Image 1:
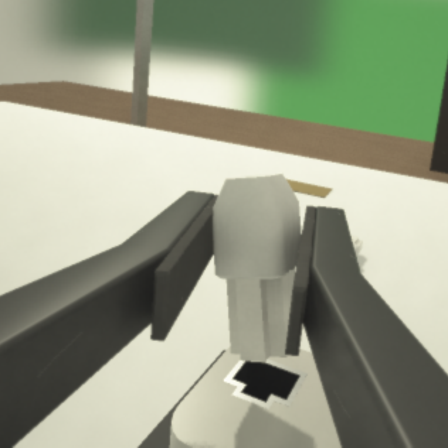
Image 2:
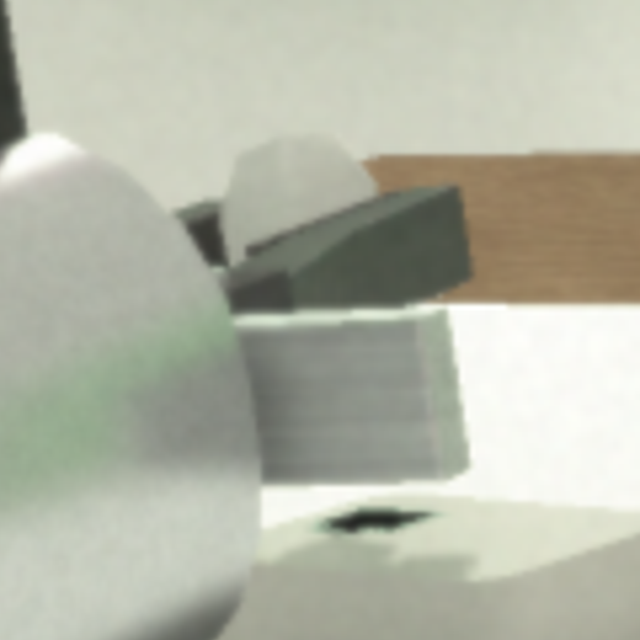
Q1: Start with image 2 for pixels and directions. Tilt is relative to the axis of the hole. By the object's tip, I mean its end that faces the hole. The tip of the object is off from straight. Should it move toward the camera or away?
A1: away
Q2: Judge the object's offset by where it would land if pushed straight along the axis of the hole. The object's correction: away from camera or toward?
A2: Away from the camera.
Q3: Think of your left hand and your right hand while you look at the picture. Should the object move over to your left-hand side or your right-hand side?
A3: It should move over to the right-hand side.
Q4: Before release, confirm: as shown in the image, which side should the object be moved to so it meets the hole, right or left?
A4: Right
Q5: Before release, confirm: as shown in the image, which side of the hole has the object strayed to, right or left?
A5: Left
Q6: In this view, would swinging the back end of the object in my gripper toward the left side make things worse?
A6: Yes
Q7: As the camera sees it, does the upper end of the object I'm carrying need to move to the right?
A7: Yes
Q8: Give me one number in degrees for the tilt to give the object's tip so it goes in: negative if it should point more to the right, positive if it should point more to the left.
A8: +3°
